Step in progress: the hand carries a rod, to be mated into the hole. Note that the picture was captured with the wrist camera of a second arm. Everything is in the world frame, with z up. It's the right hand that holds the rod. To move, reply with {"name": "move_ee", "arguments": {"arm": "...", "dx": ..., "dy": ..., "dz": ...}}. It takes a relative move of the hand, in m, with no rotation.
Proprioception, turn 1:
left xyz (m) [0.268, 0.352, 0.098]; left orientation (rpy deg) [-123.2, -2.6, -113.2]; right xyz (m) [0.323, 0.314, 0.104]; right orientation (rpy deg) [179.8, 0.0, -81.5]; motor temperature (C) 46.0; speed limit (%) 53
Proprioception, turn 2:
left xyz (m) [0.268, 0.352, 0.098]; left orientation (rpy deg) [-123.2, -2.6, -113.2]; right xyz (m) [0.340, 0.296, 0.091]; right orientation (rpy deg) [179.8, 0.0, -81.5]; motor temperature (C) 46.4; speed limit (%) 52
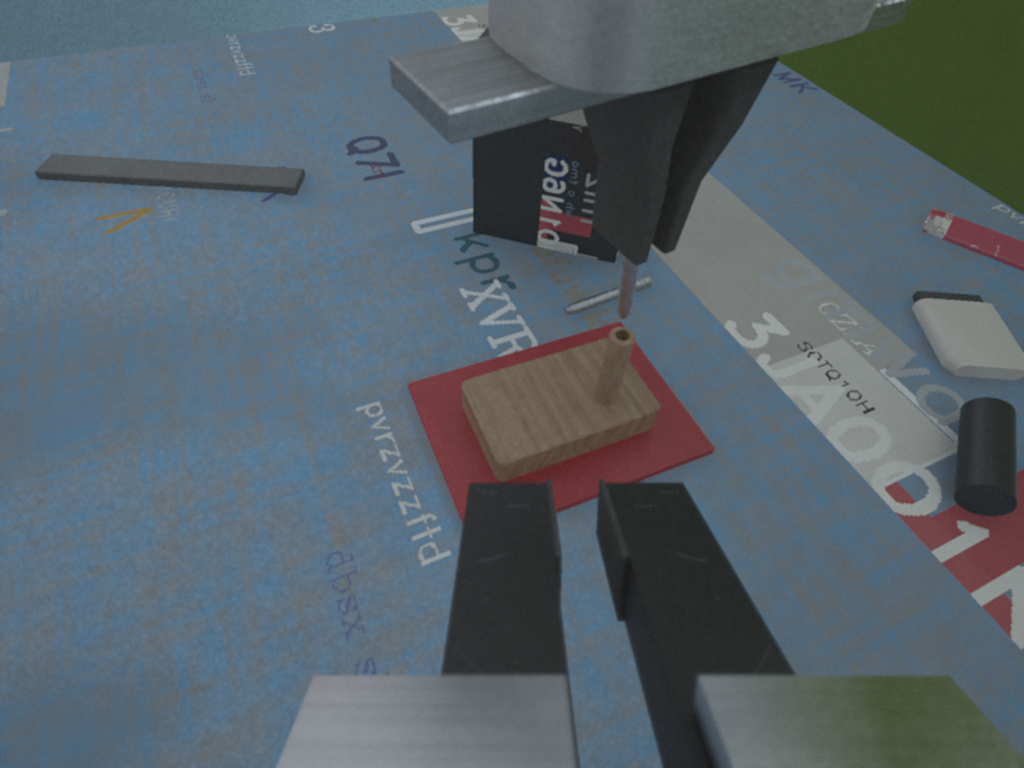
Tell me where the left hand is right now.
[0.268, 0.352, 0.098]
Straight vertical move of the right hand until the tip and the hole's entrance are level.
{"name": "move_ee", "arguments": {"arm": "right", "dx": 0.000, "dy": 0.000, "dz": -0.007}}
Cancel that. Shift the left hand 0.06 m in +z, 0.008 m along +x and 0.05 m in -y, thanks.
{"name": "move_ee", "arguments": {"arm": "left", "dx": 0.008, "dy": -0.050, "dz": 0.060}}
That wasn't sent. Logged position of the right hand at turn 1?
[0.323, 0.314, 0.104]
